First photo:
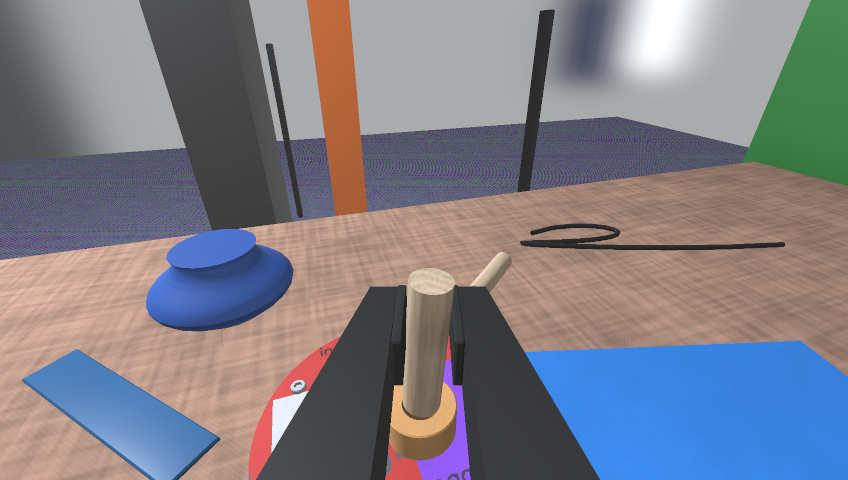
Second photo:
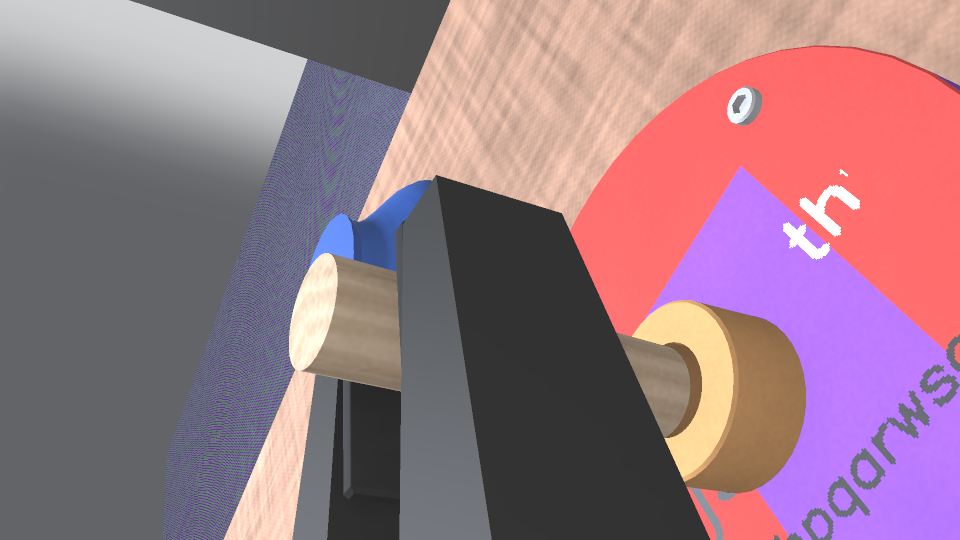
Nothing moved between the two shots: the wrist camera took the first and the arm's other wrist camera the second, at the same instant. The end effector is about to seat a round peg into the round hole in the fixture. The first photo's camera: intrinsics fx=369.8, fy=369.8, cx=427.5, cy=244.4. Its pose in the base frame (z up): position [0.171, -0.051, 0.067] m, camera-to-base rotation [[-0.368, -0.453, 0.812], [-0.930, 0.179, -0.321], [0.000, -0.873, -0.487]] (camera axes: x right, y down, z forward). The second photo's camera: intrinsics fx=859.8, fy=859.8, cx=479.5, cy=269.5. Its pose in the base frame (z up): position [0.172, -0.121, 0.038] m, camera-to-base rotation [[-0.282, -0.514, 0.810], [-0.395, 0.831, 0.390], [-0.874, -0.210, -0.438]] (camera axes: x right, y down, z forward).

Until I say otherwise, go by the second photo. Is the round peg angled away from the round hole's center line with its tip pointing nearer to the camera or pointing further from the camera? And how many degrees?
2.9 degrees further
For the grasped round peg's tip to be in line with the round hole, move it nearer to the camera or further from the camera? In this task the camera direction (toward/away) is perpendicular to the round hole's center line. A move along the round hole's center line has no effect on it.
further
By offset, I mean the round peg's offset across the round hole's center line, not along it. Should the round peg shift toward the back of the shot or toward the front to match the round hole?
Toward the back
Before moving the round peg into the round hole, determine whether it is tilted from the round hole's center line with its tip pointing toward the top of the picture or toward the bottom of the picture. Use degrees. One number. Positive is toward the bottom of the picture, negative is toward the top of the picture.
2.1
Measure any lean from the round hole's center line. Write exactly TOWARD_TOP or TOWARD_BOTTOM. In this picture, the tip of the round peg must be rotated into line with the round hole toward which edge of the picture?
TOWARD_TOP
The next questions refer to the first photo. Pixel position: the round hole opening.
(420, 403)
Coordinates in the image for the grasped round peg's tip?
(421, 400)
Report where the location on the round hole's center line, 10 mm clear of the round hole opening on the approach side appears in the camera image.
(420, 380)
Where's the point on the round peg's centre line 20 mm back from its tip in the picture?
(425, 352)
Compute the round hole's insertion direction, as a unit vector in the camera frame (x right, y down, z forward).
[0.00, 0.87, 0.49]
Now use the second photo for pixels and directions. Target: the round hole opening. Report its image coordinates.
(668, 389)
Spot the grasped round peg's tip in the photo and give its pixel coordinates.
(655, 393)
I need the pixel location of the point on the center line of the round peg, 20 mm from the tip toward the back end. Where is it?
(518, 360)
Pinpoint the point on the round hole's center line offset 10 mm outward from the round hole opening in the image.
(602, 376)
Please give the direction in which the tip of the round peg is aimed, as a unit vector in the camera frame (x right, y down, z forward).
[0.84, 0.25, 0.48]
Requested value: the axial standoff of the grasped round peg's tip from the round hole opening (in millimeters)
2.7
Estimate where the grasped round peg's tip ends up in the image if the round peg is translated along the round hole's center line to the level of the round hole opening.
(672, 396)
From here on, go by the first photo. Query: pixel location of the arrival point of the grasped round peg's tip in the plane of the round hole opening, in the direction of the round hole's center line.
(421, 406)
